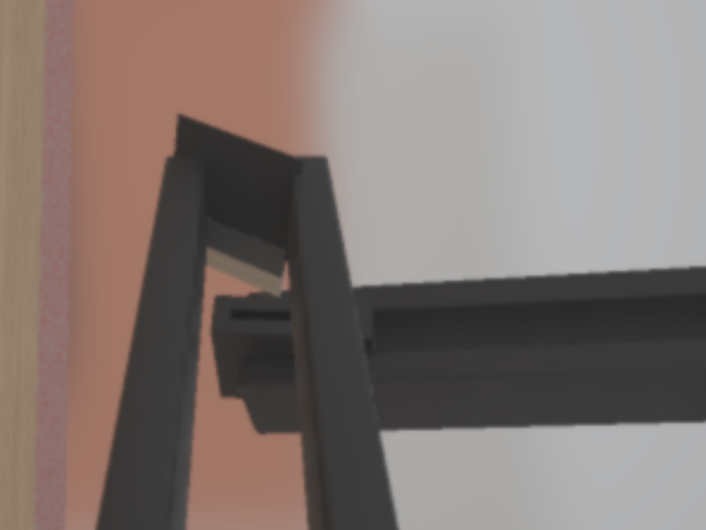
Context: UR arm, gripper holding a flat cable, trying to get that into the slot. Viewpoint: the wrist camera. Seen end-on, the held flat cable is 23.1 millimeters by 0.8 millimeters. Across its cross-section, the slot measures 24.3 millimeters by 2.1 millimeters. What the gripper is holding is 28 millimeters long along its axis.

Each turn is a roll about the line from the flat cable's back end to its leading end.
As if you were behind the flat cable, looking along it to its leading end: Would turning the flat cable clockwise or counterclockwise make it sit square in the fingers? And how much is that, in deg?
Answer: Counterclockwise, 27.8°
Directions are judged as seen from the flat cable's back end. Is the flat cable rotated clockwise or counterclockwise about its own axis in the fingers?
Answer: Clockwise
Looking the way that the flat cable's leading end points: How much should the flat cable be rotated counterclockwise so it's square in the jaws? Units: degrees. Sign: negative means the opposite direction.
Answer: 27.8
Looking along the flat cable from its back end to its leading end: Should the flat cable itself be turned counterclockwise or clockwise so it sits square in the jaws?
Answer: Counterclockwise
